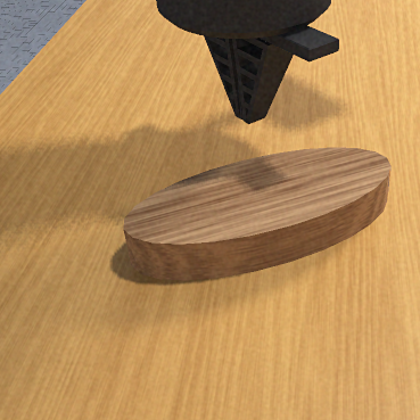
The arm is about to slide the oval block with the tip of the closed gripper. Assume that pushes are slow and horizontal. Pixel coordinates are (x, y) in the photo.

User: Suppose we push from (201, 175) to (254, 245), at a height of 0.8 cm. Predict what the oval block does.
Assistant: It slides, and turns counterclockwise by about 45° (seen from above).
